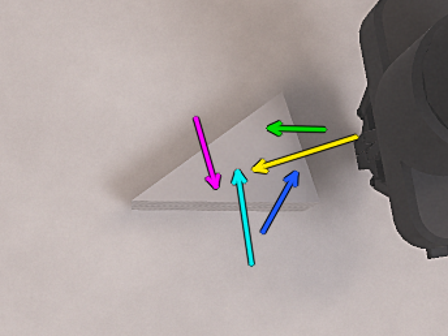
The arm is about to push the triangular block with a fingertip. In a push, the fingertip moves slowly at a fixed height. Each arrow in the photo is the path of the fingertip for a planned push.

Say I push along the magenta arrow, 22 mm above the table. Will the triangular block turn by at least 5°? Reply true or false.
true
